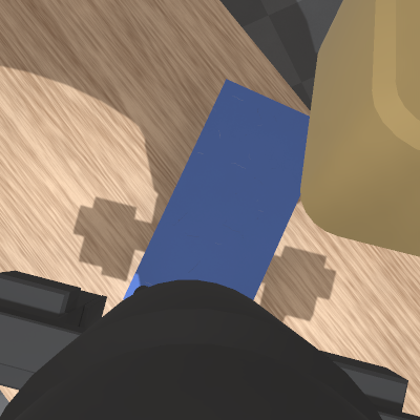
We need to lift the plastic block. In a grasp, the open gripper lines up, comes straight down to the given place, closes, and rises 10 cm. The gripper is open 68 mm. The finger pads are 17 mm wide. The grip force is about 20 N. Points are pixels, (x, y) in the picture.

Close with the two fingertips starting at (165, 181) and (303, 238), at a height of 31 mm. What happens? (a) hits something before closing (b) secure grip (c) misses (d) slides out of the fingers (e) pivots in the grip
c
